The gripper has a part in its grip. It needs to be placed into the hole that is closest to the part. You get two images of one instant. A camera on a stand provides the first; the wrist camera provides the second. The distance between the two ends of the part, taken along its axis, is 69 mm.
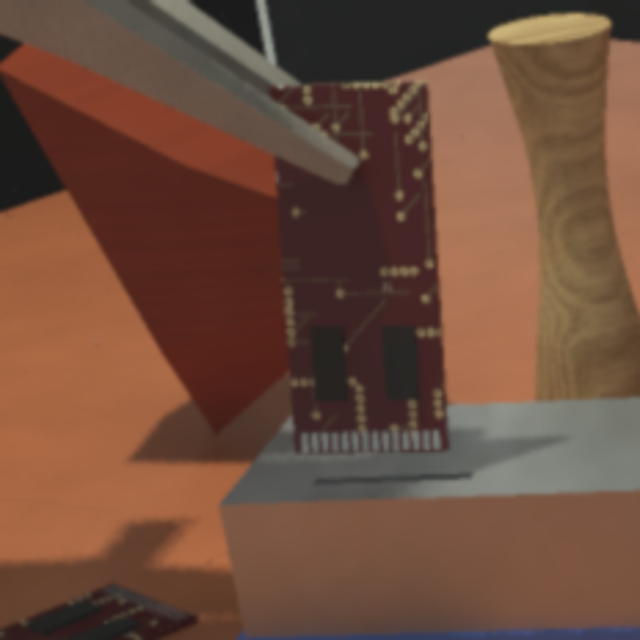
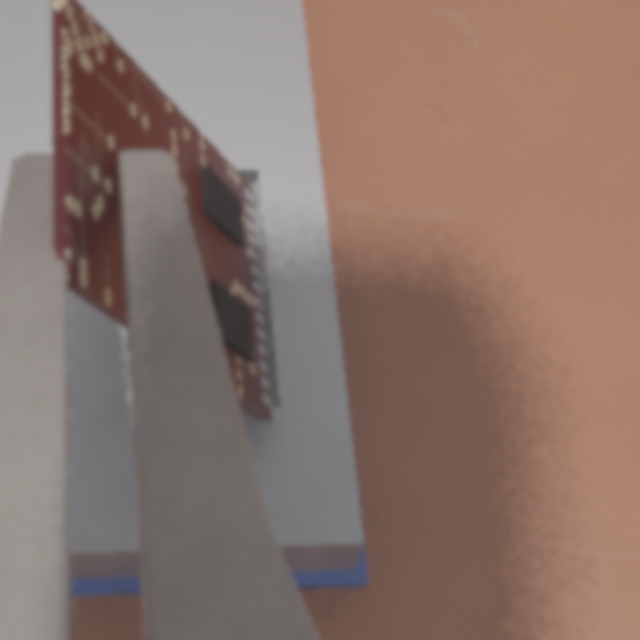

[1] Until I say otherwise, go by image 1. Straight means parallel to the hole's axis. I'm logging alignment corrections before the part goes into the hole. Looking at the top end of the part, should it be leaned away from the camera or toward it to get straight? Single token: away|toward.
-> toward
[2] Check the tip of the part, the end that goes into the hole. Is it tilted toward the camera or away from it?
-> Toward the camera
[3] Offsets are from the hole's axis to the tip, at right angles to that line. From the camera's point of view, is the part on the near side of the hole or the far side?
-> The far side.
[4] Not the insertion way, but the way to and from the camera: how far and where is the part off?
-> 1.5 mm too far from the camera
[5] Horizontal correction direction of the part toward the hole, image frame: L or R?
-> R
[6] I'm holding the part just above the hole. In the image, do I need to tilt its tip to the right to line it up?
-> Yes
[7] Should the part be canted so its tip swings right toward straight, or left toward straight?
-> Right
